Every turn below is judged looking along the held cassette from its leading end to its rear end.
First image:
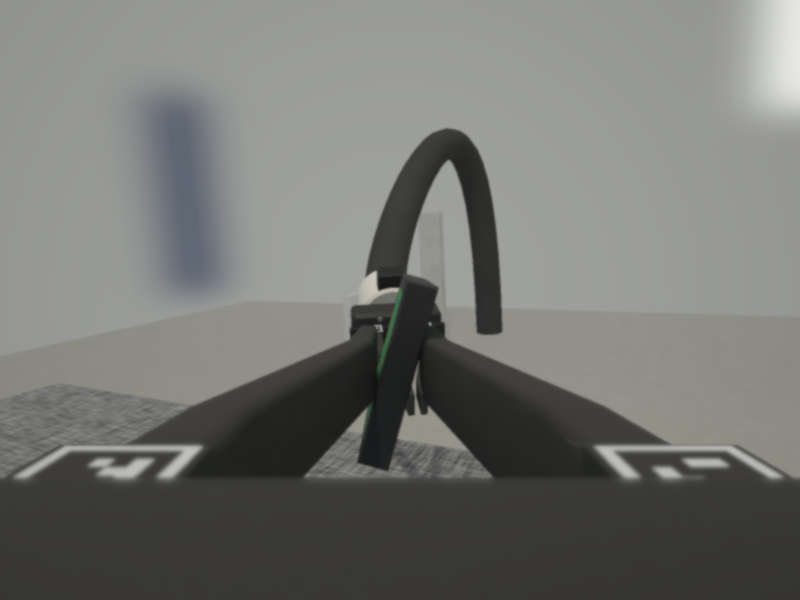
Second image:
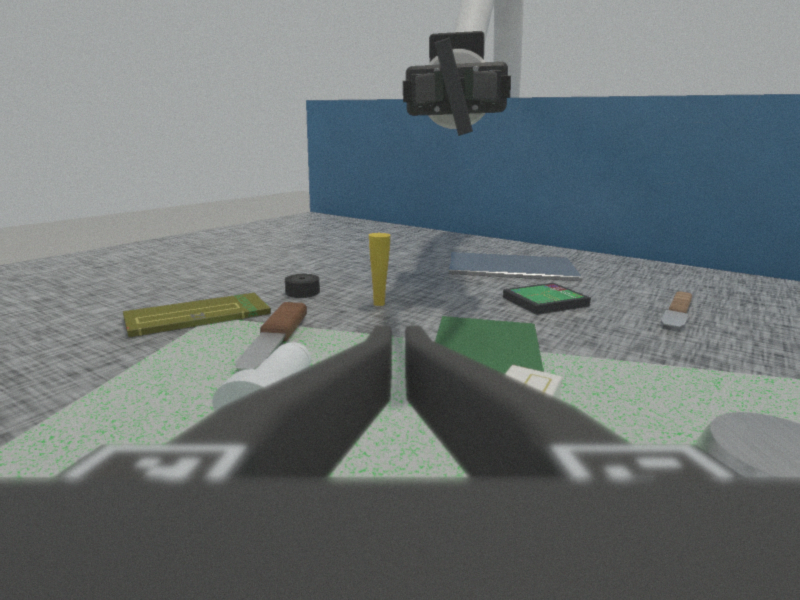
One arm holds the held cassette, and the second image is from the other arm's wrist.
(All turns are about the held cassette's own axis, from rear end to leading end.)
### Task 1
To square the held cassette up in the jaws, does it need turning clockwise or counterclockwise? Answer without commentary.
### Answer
Clockwise
